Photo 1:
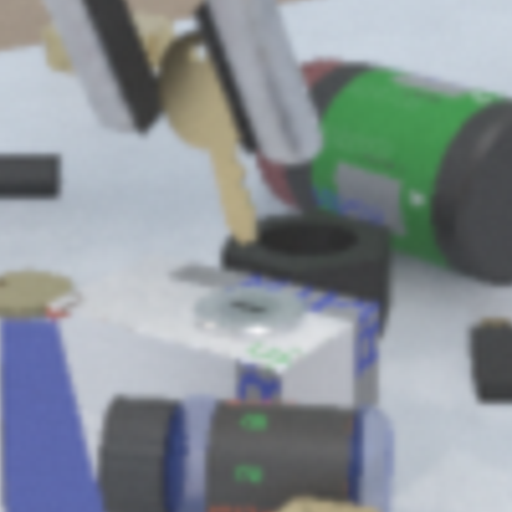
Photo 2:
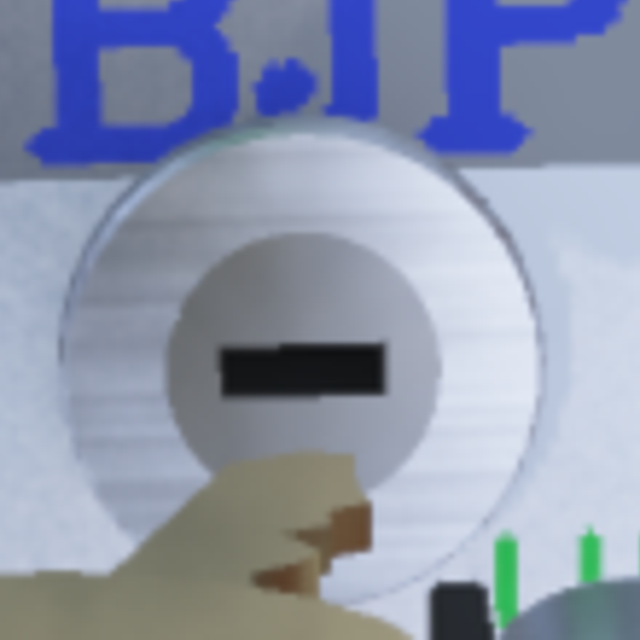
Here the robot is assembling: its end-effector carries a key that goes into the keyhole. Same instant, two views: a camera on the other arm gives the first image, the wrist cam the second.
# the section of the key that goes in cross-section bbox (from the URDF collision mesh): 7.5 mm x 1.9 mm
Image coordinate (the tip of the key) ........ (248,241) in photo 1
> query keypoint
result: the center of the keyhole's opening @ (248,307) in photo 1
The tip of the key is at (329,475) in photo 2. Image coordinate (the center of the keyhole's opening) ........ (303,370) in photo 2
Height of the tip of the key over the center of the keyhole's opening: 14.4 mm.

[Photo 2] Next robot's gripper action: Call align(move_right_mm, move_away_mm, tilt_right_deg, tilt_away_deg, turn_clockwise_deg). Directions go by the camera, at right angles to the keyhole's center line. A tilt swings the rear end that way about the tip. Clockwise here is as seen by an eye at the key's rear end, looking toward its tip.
align(-0.1, 0.6, 19, 10, 0)
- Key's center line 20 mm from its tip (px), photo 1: (225,146)
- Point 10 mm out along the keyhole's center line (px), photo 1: (247,262)
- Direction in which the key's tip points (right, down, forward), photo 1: [0.24, 0.97, -0.04]
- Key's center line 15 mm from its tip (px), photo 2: (229,580)
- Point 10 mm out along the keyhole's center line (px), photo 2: (320,450)
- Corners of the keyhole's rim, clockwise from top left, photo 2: (219,346), (386,341), (387,394), (220,399)
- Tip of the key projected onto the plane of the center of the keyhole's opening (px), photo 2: (303,357)
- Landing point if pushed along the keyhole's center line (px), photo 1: (250,306)
